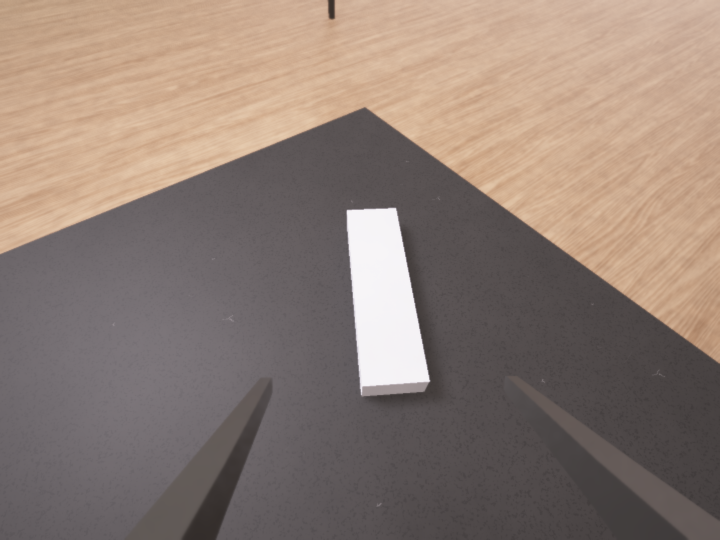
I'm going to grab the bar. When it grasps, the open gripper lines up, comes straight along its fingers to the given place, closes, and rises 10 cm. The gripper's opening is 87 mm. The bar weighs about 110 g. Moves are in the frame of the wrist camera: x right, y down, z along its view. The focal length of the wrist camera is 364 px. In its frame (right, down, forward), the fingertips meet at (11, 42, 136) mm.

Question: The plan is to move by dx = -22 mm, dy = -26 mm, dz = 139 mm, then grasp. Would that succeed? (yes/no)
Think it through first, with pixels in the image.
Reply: Open fingertips: (288, 291) and (403, 291)
Their height above the table: 7 mm
Way in: a finger hits the bar at (407, 301).
Answer: no
